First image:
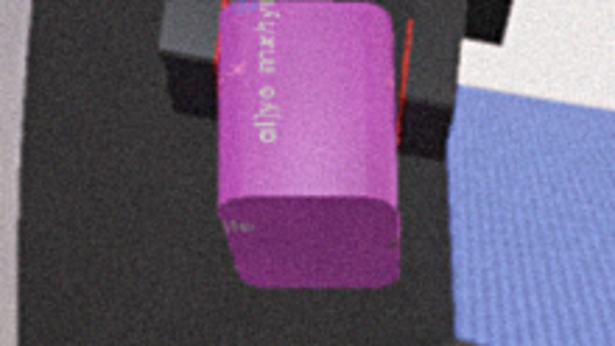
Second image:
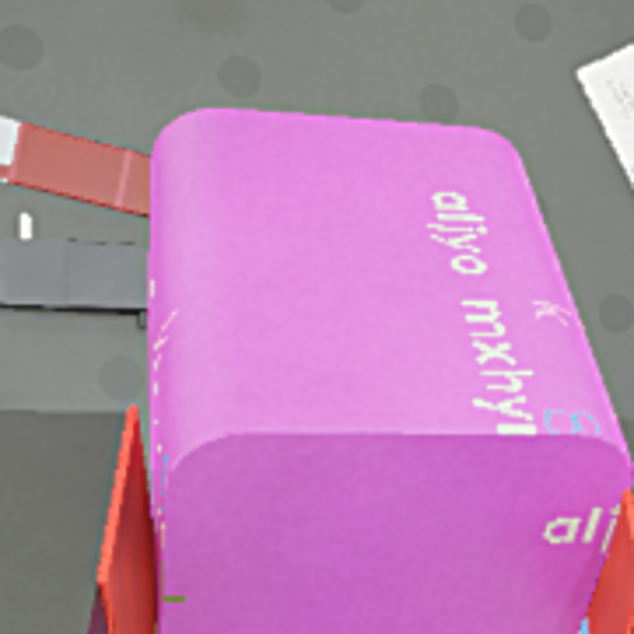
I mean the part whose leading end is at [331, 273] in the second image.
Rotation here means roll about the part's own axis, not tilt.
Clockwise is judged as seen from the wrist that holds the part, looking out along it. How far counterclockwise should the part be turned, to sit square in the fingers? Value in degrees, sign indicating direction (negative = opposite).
6
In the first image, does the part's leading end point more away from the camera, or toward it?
toward
